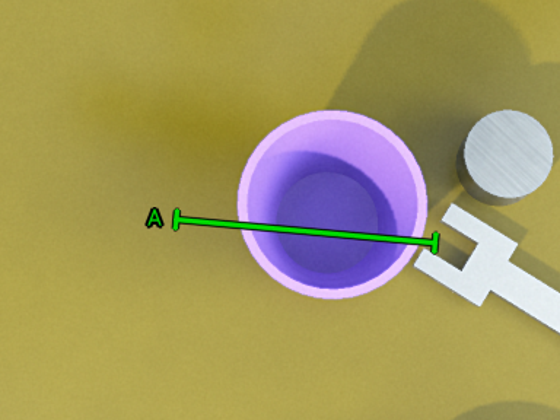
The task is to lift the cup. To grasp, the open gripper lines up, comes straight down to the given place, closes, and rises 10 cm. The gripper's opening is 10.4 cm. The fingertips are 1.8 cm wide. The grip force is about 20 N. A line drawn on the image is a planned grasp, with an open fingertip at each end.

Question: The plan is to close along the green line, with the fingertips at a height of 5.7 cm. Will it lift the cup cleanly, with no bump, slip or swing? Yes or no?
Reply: Yes
